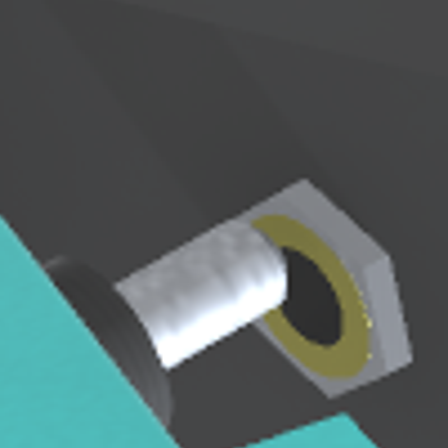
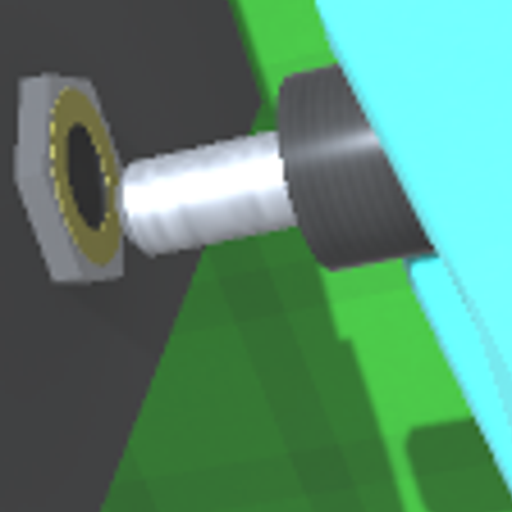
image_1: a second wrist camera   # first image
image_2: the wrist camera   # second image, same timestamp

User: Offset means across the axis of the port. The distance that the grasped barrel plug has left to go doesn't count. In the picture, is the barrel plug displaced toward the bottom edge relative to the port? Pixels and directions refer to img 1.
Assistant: No

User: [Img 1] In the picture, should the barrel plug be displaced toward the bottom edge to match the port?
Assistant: Yes

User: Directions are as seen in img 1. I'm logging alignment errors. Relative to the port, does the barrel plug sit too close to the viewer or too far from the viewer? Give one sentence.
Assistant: It sits too close to the viewer.

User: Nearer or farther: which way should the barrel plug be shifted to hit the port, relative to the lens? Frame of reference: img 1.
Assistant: Farther
